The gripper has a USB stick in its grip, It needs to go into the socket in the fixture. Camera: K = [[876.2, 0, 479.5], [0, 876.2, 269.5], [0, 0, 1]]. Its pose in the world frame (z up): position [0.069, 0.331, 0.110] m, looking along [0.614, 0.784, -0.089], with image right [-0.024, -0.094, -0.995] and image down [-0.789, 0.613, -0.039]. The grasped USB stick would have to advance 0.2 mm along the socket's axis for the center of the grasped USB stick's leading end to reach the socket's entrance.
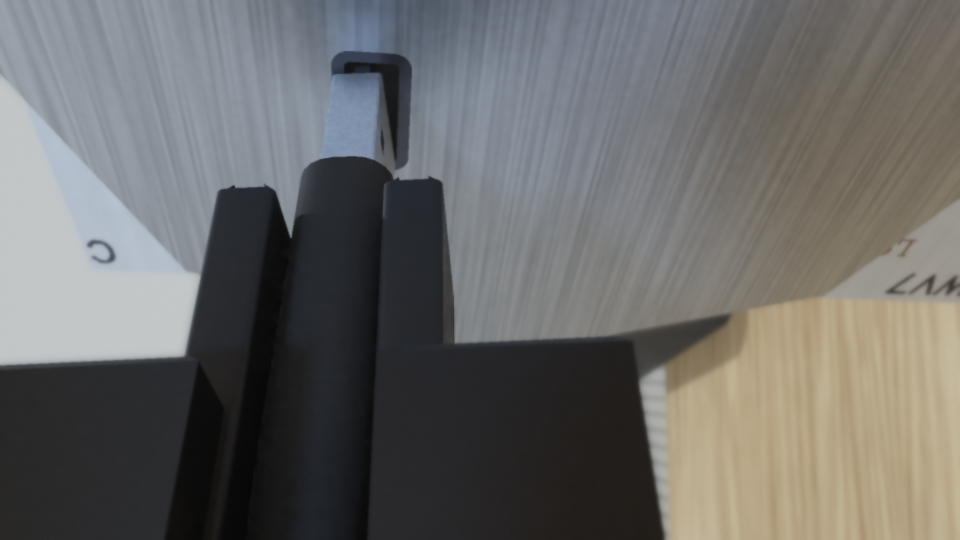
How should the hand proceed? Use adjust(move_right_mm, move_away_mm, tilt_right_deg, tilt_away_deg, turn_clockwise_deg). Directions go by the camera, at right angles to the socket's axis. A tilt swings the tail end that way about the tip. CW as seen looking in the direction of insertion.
adjust(0.5, -0.7, 1, 1, 7)

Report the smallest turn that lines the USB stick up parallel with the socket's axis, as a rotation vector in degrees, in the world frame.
[0, -1, -1]

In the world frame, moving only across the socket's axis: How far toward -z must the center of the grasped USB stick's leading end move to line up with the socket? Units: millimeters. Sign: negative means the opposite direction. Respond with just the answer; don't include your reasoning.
0.6

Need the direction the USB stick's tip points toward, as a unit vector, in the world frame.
[1.00, 0.01, -0.01]

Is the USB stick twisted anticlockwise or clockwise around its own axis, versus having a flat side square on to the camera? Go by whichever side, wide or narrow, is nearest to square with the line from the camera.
anticlockwise

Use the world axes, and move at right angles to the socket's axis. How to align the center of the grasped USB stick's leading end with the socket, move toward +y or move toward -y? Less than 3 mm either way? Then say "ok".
ok

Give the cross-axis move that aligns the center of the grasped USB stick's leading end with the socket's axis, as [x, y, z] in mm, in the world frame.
[0.0, -0.7, -0.6]
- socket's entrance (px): [371, 114]
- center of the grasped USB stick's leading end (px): [365, 121]
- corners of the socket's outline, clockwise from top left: [343, 60], [399, 64], [396, 162], [347, 159]
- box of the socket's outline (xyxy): [343, 60, 399, 162]
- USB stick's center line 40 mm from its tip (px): [325, 520]
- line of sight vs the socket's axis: 42°
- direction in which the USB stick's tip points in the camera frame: [-0.01, -0.78, 0.62]
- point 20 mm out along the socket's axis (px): [359, 280]
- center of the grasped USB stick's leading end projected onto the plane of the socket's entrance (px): [365, 119]
